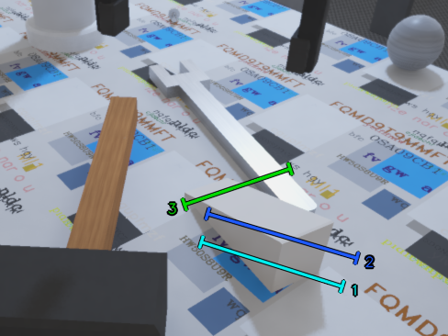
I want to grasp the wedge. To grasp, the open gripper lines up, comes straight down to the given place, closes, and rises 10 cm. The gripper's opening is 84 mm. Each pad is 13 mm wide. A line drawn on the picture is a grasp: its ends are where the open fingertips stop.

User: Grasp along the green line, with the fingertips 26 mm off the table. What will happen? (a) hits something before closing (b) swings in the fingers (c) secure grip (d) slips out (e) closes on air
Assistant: e
